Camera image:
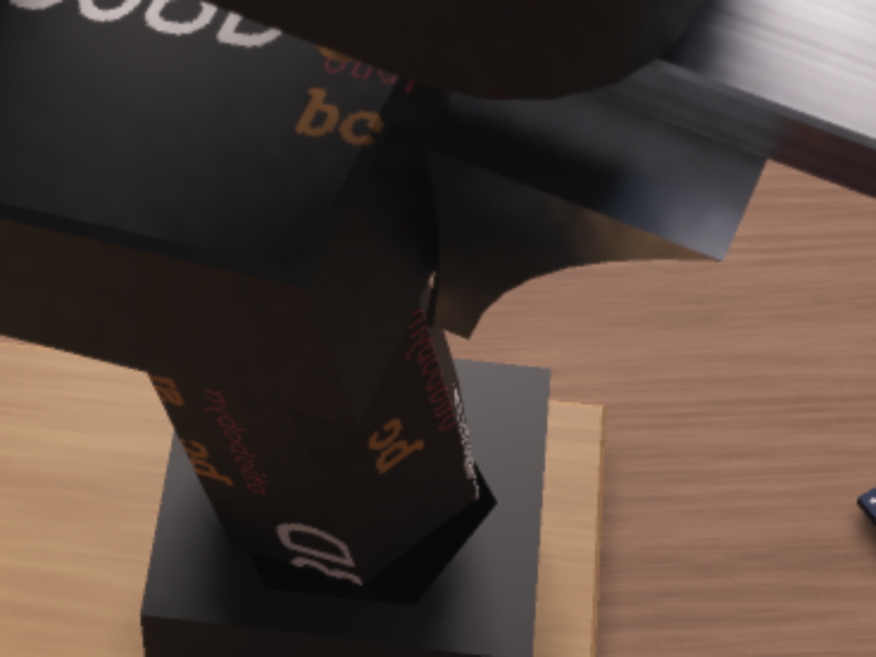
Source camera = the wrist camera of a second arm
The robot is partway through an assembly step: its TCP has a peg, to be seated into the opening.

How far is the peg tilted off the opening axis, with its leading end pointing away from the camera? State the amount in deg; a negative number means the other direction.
-0.8
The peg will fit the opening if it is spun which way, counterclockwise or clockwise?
counterclockwise
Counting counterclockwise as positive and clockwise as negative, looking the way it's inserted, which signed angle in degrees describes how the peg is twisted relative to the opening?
-17.6°
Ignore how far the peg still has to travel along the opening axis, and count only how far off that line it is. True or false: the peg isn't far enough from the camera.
False
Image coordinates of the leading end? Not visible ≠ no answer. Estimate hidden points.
(346, 461)
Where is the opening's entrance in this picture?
(352, 487)
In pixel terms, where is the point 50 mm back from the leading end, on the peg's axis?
(239, 185)
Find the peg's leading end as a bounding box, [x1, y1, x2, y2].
[222, 351, 476, 579]
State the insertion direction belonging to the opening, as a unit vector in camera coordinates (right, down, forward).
[0.03, 0.59, 0.81]
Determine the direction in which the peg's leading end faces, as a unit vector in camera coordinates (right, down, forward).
[0.26, 0.60, 0.76]
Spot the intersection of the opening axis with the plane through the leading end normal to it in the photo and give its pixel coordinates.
(353, 469)
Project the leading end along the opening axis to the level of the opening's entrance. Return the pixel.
(345, 478)
